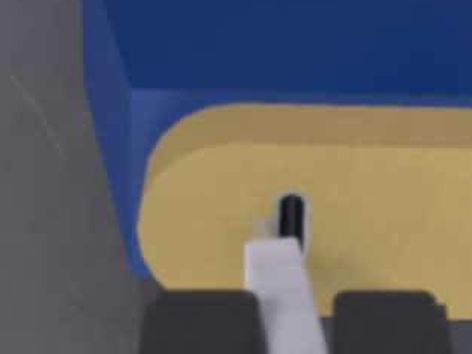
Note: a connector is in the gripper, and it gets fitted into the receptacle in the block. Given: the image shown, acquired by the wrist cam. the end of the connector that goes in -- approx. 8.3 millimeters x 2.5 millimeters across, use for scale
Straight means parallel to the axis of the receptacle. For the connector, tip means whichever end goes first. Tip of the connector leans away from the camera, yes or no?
Yes
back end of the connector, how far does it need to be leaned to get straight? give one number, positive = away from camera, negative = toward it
+5°
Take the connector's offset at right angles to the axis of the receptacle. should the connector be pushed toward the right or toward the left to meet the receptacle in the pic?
toward the right
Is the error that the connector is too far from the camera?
Yes
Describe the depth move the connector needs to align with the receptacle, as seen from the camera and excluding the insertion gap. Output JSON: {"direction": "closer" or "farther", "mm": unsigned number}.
{"direction": "closer", "mm": 2.5}
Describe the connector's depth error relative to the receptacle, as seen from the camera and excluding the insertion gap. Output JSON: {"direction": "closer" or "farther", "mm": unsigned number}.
{"direction": "farther", "mm": 2.5}
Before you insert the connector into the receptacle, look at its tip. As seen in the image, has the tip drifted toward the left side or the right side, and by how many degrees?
The left side, 8 degrees
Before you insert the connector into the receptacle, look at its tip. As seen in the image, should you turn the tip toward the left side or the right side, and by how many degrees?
The right side, 8 degrees
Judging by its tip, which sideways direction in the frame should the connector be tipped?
Right
